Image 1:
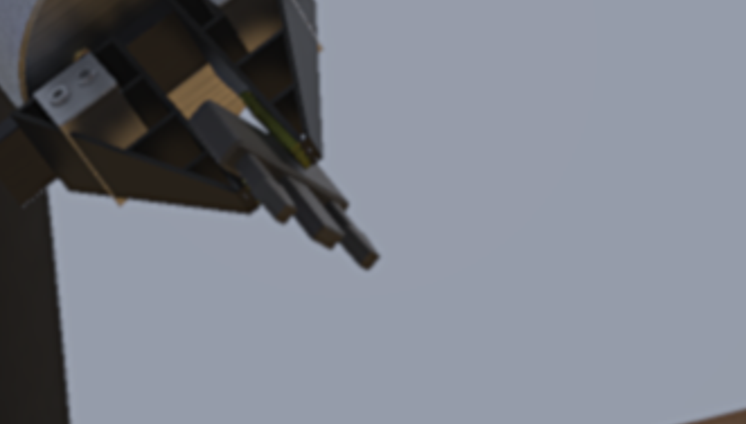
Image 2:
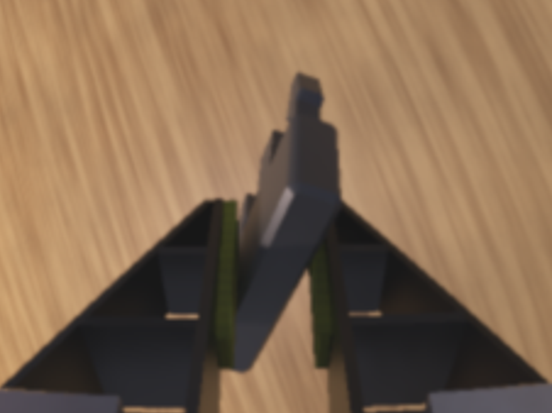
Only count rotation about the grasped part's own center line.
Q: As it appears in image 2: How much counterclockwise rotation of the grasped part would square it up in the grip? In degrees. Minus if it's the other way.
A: +20
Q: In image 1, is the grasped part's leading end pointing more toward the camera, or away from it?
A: toward
